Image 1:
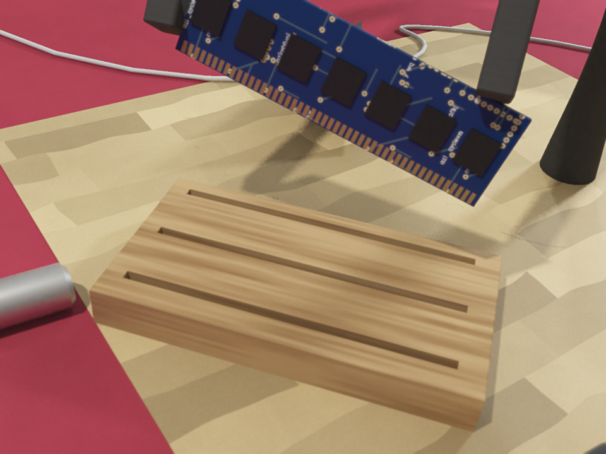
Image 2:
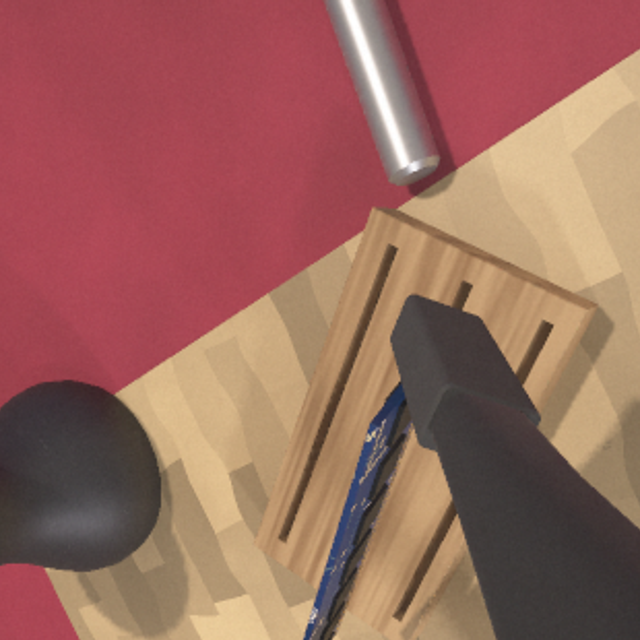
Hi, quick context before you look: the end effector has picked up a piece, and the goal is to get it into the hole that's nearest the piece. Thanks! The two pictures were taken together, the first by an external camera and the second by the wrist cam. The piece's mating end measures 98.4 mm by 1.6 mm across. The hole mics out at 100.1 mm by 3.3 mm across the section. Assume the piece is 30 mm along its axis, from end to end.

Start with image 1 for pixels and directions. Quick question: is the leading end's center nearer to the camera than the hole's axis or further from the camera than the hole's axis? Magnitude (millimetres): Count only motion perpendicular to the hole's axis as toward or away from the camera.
7 mm nearer

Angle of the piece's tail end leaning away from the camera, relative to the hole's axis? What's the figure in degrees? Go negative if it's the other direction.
5

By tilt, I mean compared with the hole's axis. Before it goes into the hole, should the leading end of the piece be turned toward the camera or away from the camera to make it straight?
away

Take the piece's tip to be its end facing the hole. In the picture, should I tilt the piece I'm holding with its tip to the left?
No

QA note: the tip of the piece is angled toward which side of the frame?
Left

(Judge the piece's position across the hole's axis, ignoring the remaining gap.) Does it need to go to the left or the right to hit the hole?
right

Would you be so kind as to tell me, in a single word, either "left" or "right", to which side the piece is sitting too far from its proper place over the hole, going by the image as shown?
left

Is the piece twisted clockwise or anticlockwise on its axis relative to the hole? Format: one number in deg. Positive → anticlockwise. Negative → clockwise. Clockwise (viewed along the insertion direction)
-1

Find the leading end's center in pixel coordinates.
[324, 127]

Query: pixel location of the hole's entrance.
[326, 225]

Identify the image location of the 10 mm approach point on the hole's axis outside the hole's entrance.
[329, 201]

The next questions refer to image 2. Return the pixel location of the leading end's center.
[378, 513]

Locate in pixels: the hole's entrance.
[463, 488]

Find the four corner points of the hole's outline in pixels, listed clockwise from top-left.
[540, 323], [552, 329], [402, 620], [393, 614]

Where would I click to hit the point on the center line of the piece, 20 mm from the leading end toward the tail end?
[340, 569]

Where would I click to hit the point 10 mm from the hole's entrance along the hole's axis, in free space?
[449, 499]

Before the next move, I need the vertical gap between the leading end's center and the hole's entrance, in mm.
41

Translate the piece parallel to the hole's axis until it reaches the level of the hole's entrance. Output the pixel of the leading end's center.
[445, 467]

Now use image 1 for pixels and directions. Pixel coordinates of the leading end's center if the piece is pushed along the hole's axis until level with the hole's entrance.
[312, 236]
